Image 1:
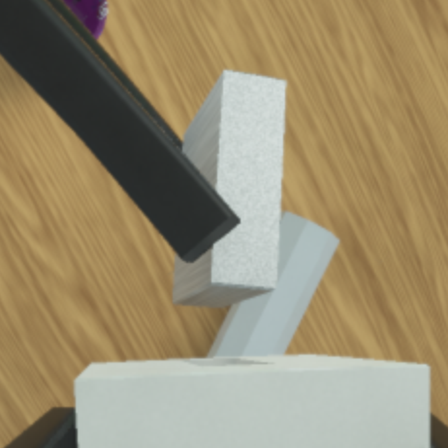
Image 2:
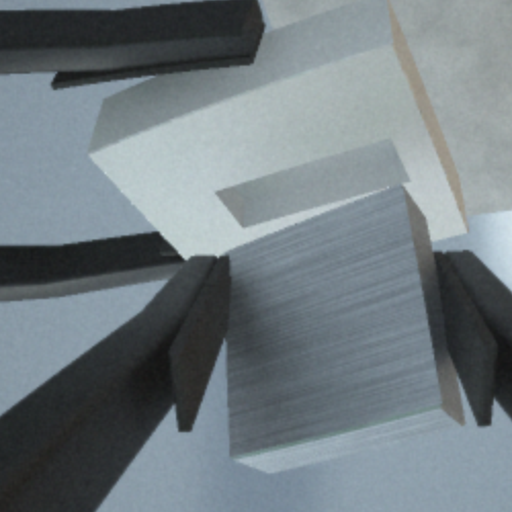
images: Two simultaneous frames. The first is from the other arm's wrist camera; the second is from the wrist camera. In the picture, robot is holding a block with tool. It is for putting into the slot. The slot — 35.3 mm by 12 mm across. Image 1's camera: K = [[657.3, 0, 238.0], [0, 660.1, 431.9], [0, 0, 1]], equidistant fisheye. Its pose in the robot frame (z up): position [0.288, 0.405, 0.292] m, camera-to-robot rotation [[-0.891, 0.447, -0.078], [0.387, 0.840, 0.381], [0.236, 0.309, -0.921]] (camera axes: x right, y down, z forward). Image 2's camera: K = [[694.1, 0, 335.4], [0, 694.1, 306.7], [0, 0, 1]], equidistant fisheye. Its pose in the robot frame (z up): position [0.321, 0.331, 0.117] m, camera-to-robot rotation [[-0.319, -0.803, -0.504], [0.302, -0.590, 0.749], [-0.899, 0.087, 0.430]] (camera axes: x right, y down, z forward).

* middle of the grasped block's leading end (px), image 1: [217, 298]
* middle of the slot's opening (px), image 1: [220, 361]
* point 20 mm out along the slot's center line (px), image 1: [217, 254]
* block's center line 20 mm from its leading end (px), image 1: [223, 196]
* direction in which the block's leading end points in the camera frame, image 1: [-0.05, 1.00, 0.08]
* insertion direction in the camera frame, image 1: [0.03, 0.99, 0.14]
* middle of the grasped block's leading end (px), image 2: [323, 232]
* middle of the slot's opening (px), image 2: [311, 186]
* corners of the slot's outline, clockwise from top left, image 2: [213, 192], [390, 138], [411, 181], [243, 228]
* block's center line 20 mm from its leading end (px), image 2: [334, 333]
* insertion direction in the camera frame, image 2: [-0.02, -0.84, 0.55]
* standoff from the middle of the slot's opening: 12 mm
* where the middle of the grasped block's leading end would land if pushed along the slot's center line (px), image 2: [323, 183]
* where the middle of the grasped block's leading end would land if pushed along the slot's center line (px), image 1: [219, 361]

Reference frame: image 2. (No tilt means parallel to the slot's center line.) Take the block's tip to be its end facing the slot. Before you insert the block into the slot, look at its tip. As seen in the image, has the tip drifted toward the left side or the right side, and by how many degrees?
The left side, 5 degrees

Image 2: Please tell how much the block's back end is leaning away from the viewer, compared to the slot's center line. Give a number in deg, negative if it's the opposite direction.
4

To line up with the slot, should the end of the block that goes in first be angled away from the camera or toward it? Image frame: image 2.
away

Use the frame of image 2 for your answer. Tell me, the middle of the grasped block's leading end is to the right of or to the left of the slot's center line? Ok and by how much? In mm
2 mm right

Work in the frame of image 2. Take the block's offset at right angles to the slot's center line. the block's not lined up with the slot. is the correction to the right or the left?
to the left

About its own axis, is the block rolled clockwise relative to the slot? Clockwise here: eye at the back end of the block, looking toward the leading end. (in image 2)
no

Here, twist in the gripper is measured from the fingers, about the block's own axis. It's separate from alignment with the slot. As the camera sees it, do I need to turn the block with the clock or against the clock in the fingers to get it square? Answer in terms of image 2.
with

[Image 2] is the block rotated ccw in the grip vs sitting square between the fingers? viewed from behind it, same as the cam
yes

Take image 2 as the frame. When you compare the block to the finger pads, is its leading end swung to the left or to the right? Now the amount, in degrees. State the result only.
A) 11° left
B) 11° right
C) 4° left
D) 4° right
C
